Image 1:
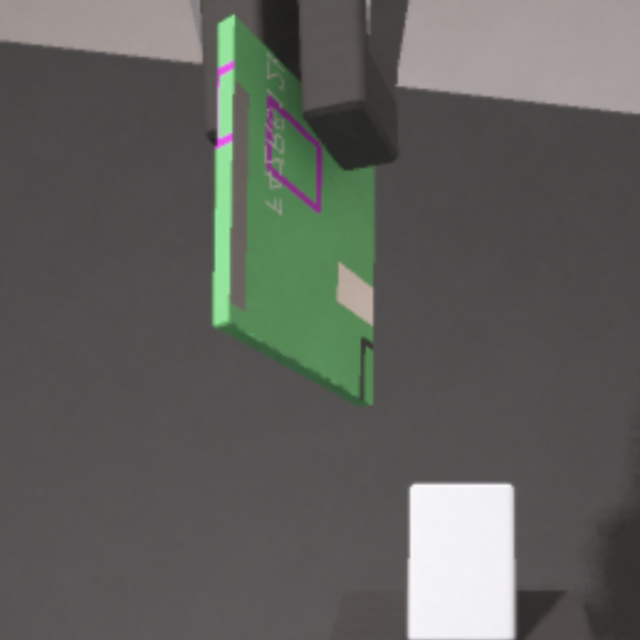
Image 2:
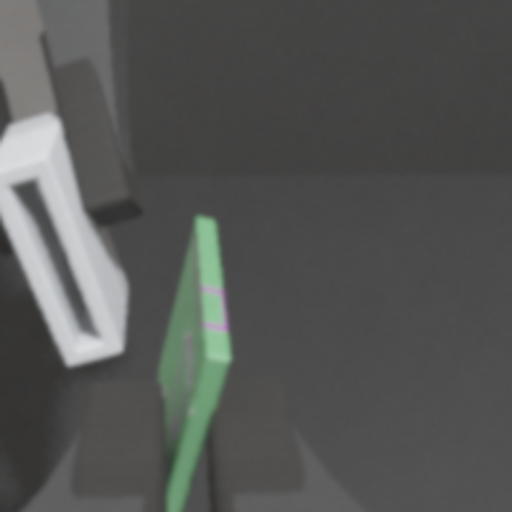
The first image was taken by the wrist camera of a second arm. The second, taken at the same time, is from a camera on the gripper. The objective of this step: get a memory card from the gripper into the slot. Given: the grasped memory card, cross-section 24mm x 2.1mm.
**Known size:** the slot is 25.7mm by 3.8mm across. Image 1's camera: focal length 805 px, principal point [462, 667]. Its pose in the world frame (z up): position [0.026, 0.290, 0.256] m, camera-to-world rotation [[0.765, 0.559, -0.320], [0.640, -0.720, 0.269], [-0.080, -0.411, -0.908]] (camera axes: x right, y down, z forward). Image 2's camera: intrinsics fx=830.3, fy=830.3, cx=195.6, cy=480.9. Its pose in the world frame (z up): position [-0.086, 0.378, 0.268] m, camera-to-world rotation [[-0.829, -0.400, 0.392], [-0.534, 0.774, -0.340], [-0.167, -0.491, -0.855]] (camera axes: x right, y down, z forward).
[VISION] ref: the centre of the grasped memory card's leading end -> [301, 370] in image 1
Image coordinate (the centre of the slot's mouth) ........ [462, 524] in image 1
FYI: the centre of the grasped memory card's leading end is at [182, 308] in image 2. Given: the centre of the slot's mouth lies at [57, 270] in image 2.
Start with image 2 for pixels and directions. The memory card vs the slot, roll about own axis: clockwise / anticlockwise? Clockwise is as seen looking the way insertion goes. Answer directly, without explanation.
clockwise
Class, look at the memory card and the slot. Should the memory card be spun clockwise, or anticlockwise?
anticlockwise
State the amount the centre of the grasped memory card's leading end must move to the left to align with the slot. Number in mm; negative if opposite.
17
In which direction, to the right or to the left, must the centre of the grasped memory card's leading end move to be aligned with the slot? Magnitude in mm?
17 mm left
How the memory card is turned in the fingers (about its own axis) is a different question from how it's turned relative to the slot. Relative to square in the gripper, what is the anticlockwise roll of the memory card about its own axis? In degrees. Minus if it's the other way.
-15
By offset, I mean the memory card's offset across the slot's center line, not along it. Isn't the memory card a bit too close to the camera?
Yes
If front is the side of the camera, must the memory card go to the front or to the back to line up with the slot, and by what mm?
To the back, 6 mm.
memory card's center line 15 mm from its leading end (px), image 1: [303, 240]
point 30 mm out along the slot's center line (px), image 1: [462, 255]
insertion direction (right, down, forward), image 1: [0.00, 1.00, -0.06]
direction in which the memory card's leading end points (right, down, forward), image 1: [0.00, 1.00, -0.06]
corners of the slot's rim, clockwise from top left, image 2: [9, 189], [35, 181], [100, 342], [77, 349]
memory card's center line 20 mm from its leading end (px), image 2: [184, 395]
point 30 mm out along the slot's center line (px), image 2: [31, 381]
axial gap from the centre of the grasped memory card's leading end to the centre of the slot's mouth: 18 mm
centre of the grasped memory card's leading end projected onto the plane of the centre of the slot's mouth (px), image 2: [180, 250]
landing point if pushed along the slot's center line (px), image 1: [299, 529]
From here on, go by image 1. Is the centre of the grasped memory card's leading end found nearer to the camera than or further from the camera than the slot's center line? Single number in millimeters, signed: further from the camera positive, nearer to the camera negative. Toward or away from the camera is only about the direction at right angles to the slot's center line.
4
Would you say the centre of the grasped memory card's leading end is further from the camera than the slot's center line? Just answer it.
yes
